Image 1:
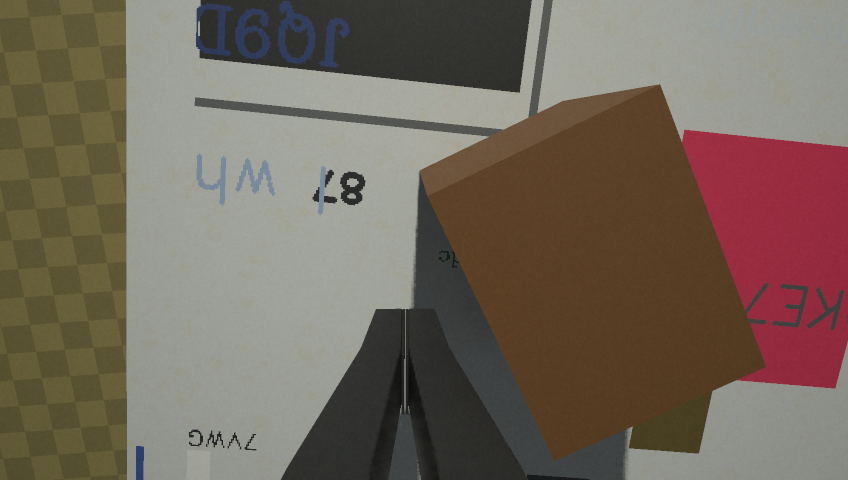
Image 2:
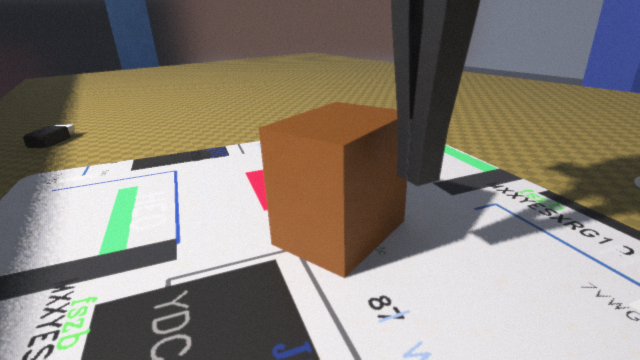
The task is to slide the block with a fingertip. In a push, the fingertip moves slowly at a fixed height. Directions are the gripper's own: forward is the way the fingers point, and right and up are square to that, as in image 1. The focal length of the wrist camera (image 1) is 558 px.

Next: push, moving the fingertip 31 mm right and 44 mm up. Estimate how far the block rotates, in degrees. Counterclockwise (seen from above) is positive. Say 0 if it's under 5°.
-40

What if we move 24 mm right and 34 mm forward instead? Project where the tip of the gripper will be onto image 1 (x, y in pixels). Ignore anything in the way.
(472, 297)

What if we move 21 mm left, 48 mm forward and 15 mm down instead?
(350, 324)

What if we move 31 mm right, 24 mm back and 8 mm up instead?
(531, 338)

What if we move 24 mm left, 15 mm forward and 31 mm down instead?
(329, 406)

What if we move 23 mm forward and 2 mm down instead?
(405, 314)
